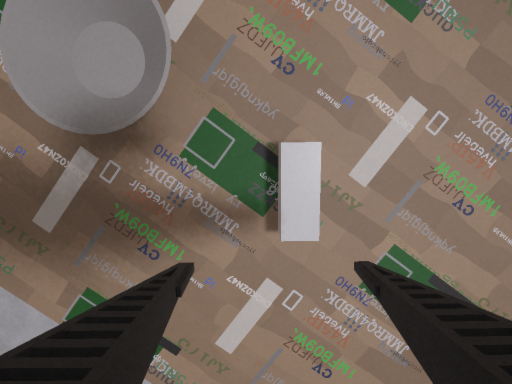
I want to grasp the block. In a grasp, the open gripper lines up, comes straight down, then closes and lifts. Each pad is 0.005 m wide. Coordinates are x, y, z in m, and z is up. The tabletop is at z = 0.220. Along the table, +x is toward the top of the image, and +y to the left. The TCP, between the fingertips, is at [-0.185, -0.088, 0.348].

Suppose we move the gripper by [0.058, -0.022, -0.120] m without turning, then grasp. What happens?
It's held firmly, and lifts cleanly.

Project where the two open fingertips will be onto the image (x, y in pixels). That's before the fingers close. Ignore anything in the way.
[247, 145] and [338, 144]

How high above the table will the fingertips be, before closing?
0.007 m

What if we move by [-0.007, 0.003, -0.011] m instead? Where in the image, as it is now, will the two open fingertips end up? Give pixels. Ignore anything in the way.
[192, 271] and [340, 270]

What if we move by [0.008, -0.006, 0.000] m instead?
[206, 250] and [366, 249]
